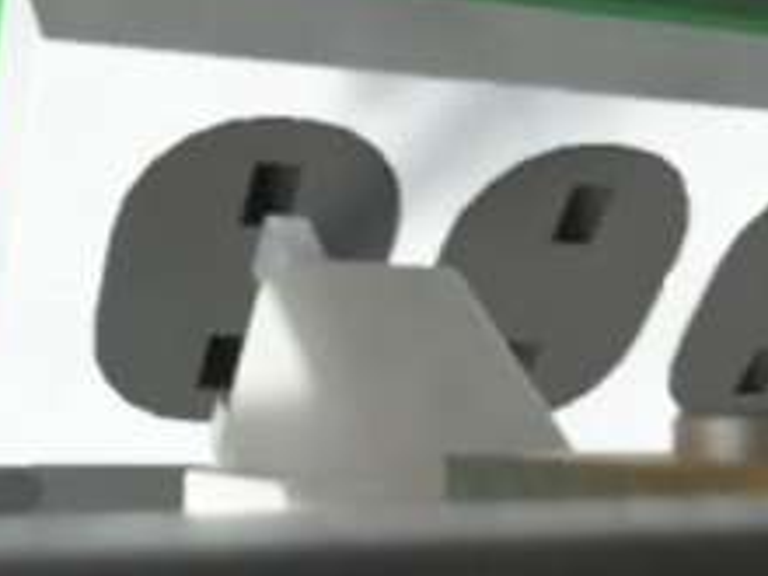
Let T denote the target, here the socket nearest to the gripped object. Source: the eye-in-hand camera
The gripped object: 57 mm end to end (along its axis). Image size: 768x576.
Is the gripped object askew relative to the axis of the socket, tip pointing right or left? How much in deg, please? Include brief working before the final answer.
Tip at (252, 333)
10 mm back along its center line: (279, 396)
If it were straight, that would be at (279, 397)
The difference has a component of 0.9 px right
At about 10.41 px/mm, that's 0.9 / 10.41 = 0.1 mm
Its back end leans asin(0.1 / 10) = 1° that way, so its tip points left
Final answer: Left, 1 deg
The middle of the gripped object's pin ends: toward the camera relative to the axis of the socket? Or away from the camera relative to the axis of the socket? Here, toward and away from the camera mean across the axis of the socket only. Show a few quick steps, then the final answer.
Tip at (252, 333), socket at (247, 283)
Gap along the axis ≈ 10.0 mm
Pushed straight in, it lands at (228, 276)
Its miss has a component of 13.7 px toward the camera
Scale that way ≈ 7.25 px/mm
Offset = 13.7 / 7.25 = 1.9 mm
Final answer: Toward
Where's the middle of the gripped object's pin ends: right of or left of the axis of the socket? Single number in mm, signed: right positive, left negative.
-1.6
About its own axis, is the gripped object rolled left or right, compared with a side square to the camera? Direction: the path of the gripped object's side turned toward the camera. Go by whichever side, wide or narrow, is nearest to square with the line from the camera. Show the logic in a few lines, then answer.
Across its tip, its midline runs from (233, 333) to (270, 334)
Square to the camera, that would run from (234, 341) to (270, 325)
So it's rolled about 32° right
Final answer: Right
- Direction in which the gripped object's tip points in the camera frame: [-0.26, -0.64, 0.72]
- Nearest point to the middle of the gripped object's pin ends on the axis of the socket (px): (272, 340)
